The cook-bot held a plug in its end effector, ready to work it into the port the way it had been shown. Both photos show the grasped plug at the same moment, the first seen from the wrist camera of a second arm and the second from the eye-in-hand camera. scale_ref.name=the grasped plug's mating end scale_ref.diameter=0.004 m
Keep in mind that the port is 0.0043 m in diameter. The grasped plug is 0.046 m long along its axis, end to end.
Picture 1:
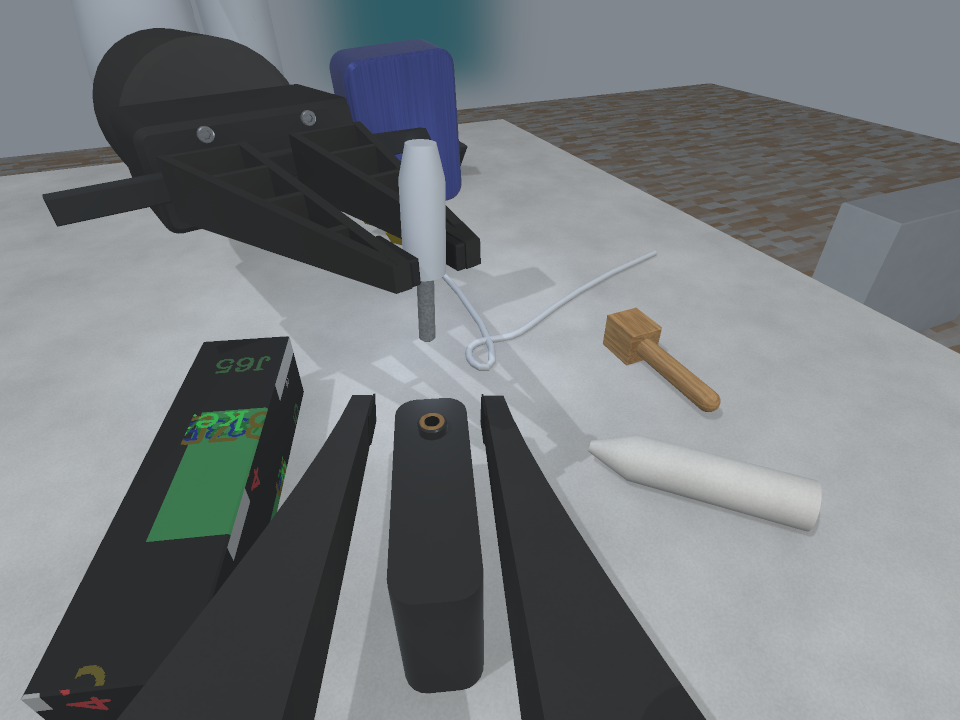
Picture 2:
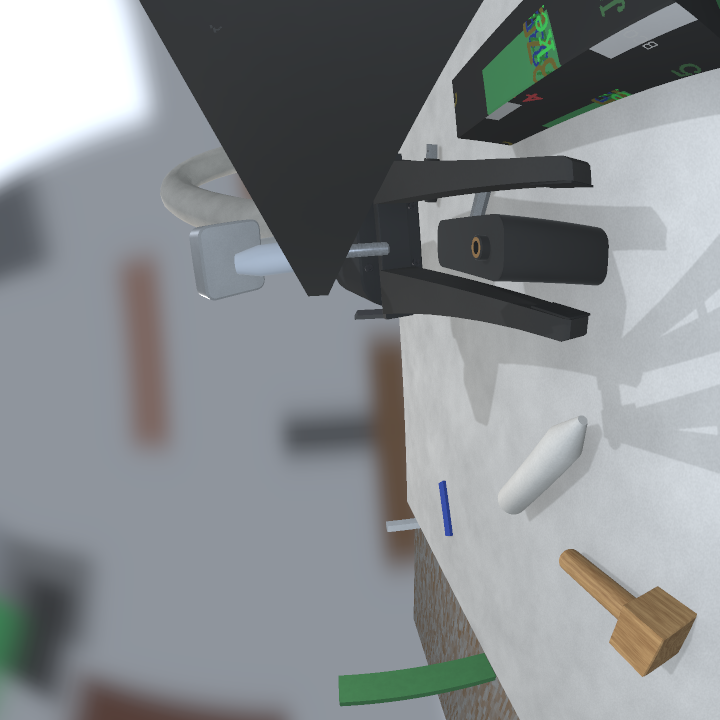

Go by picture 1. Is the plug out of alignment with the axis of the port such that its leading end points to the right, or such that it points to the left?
Left

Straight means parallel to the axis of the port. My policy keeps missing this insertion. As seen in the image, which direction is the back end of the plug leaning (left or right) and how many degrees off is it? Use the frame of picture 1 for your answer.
Right, 2 degrees

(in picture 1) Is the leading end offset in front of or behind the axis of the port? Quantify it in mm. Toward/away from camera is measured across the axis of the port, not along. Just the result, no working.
In front, 0.7 mm

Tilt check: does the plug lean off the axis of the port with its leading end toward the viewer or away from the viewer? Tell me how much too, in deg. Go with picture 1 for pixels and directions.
Toward, 2°

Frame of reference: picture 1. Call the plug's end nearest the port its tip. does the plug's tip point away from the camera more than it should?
no
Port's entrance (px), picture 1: (432, 421)
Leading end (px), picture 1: (427, 339)
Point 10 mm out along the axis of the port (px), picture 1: (429, 393)
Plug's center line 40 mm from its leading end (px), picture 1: (421, 172)
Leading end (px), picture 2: (388, 248)
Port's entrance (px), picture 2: (475, 247)
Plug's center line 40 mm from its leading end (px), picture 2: (255, 261)
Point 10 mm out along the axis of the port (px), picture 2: (446, 246)
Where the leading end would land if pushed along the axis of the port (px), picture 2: (475, 248)
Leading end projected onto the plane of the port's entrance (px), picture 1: (433, 423)
